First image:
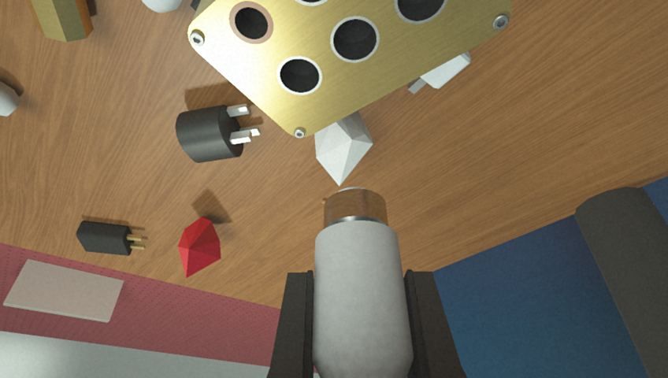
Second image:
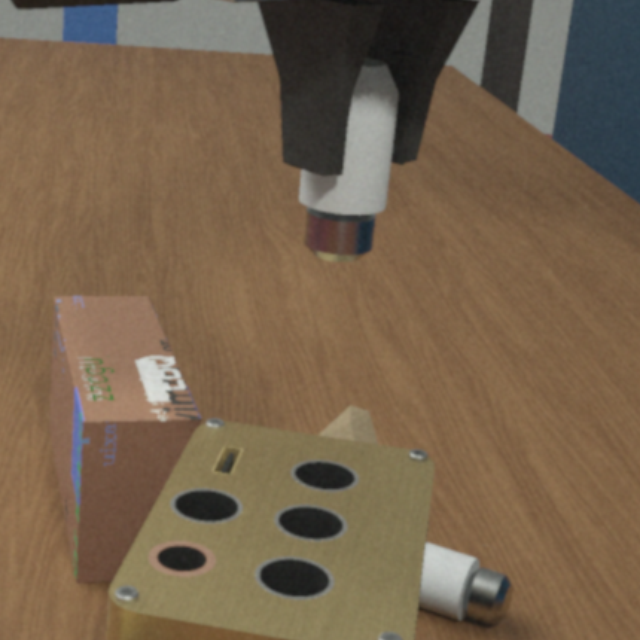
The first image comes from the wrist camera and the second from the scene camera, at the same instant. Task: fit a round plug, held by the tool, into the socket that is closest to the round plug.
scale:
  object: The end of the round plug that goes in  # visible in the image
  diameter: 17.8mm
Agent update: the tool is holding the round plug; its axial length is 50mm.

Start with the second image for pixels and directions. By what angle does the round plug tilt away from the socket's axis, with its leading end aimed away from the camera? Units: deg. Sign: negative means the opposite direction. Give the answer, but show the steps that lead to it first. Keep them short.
Leading end at (336, 254)
30 mm back along its center line: (348, 141)
If it were straight, that would be at (348, 141)
The difference has a component of 0.0 px nearer to the camera
At about 0.84 px/mm, that's 0.0 / 0.84 = 0.0 mm
Its back end leans asin(0.0 / 30) = 0° that way
So: 0
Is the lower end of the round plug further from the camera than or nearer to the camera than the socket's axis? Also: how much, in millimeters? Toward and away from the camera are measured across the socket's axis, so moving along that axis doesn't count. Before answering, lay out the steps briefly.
The second image: leading end at (336, 254), socket at (310, 522)
The first image: leading end at (354, 199), socket at (354, 40)
Let g be the gap along the axis, d the offset away from the second image's camera, and s the offset to the right in the second image
s ≈ -0.5 mm
In the second image it looks 68.7 mm out along the axis: 0.88 g + 0.48 d = 68.7
In the first image it looks -3.6 mm across the axis (right is positive): 0.83 d + 0.56 s = -3.6
Solving: g = 80.2 mm, d = -4.0 mm
So: 4.0 mm nearer
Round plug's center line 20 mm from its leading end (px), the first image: (357, 263)
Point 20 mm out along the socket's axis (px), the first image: (356, 68)
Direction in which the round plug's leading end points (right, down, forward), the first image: [-0.01, -0.81, 0.59]
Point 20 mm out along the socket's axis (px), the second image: (317, 458)
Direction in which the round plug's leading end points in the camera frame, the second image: [-0.07, 0.95, 0.32]
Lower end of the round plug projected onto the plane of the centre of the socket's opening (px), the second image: (308, 529)
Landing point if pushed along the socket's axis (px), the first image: (346, 45)
